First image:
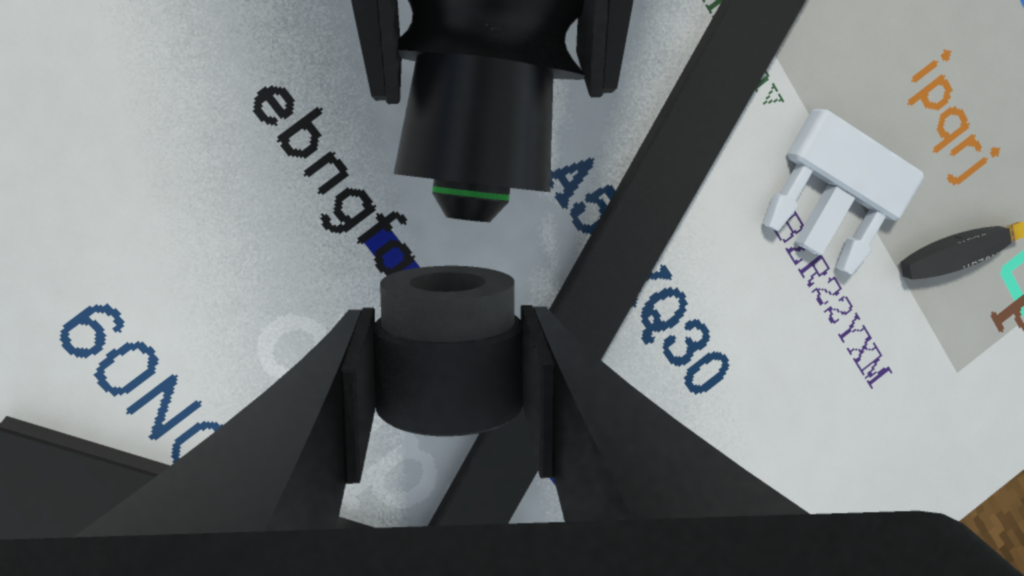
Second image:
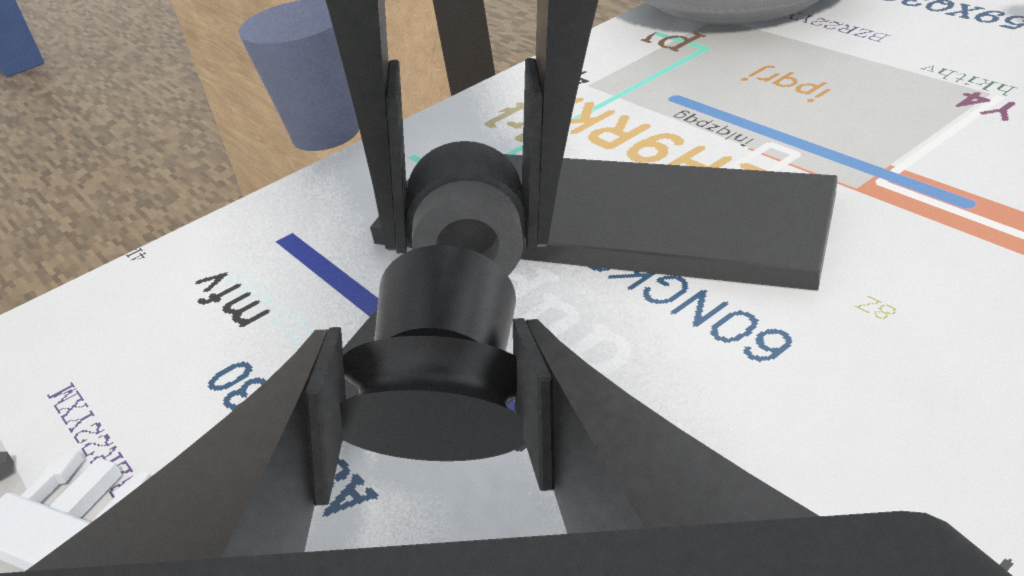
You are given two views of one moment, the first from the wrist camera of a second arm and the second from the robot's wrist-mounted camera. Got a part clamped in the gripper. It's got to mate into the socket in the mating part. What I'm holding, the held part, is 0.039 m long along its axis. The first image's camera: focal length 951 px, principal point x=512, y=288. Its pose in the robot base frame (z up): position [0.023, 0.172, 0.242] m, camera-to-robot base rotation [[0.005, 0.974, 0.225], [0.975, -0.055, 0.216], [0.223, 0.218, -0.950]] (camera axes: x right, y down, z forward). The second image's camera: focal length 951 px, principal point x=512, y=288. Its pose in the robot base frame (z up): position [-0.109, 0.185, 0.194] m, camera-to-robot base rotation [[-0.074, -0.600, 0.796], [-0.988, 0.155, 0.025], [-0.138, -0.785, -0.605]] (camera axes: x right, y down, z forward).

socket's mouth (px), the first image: x=447, y=281
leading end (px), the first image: x=468, y=219
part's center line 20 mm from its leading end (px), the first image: x=480, y=103
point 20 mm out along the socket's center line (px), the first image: x=445, y=168
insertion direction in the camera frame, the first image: [0.00, 0.97, 0.26]
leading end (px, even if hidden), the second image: x=450, y=275
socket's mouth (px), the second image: x=467, y=246
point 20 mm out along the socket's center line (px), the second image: x=470, y=300
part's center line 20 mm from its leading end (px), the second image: x=440, y=347
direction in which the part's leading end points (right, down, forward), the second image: [0.06, -0.68, 0.73]
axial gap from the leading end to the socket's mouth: 11.1 mm
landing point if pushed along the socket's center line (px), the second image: x=450, y=246
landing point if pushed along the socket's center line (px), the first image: x=468, y=281
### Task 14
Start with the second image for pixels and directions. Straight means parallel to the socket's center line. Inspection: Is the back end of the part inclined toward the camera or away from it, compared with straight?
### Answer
The back end is inclined 8° away from the camera.
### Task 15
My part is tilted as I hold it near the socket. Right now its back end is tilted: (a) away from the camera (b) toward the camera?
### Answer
a
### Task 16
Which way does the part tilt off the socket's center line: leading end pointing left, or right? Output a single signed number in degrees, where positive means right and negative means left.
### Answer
7
